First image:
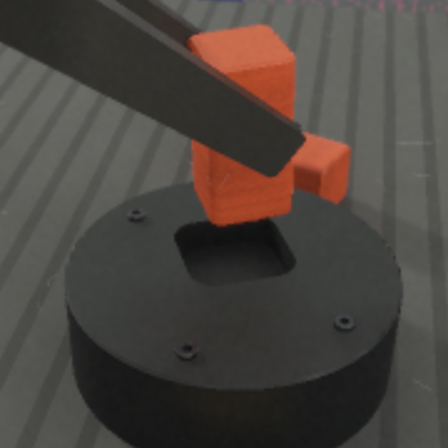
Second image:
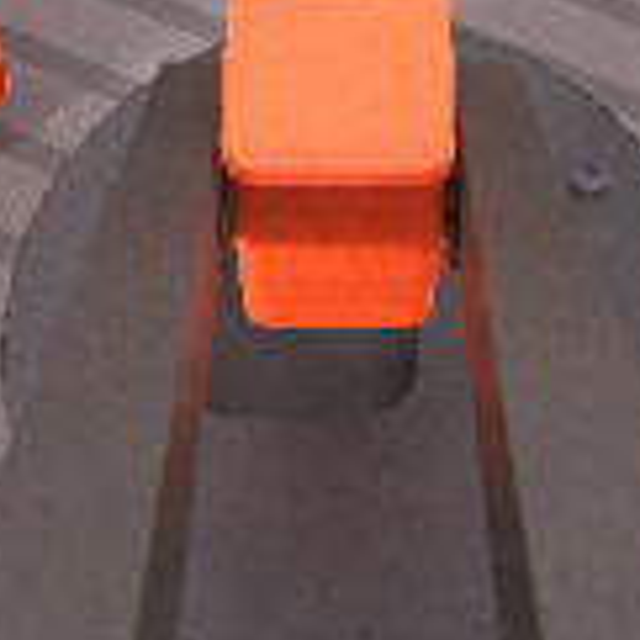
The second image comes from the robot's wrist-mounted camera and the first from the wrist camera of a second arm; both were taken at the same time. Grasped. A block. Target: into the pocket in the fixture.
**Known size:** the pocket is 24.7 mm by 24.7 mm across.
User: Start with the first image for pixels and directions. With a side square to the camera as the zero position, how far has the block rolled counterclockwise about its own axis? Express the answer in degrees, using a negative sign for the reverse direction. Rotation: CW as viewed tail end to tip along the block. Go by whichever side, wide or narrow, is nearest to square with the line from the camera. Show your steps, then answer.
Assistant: Across its tip, its midline runs from (205, 206) to (277, 193)
Square to the camera, that would run from (204, 200) to (279, 199)
So it's rolled about 17° counterclockwise
Final answer: 17
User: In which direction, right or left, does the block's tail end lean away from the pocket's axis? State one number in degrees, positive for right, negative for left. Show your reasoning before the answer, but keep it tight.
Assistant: Tip at (241, 199)
30 mm back along its center line: (240, 72)
If it were straight, that would be at (246, 72)
The difference has a component of 5.9 px left
At about 5.11 px/mm, that's 5.9 / 5.11 = 1.2 mm
Its tail end leans asin(1.2 / 30) = 2° that way, so its tip points right
Final answer: -2
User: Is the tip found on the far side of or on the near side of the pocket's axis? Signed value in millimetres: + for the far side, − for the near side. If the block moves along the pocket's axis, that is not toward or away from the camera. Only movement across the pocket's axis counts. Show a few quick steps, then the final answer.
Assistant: The first image: tip at (241, 199), pocket at (233, 248)
The second image: tip at (338, 241), pocket at (298, 302)
Let g be the gap along the axis, d the offset away from the first image's camera, and s the offset to the right in the first image
s ≈ 1.4 mm
In the first image it looks 10.5 mm out along the axis: 0.81 g + 0.59 d = 10.5
In the second image it looks 4.2 mm across the axis (right is positive): -0.93 d + 0.37 s = 4.2
Solving: g = 15.8 mm, d = -4.0 mm
Final answer: -4.0
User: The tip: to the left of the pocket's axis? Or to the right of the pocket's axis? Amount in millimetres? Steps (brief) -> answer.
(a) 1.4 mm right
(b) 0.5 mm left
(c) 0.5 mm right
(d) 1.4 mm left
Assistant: Tip at (241, 199), pocket at (233, 248)
Gap along the axis ≈ 16.0 mm
Pushed straight in, it lands at (239, 259)
Its miss has a component of 6.2 px right
Scale that way ≈ 4.42 px/mm
Offset = 6.2 / 4.42 = 1.4 mm
Final answer: a
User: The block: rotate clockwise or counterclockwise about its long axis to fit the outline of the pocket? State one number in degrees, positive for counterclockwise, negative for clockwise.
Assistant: 0
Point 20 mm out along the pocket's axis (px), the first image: (236, 173)
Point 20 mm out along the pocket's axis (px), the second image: (293, 224)
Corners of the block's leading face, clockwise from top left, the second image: (255, 163), (421, 163), (424, 321), (252, 321)
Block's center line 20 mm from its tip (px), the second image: (338, 157)
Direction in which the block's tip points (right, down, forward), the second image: [0.00, 0.43, 0.90]
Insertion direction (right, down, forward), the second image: [0.00, 0.46, 0.89]
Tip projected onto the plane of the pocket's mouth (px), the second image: (338, 301)
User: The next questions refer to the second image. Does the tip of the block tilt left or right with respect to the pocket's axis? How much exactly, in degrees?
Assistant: 0°
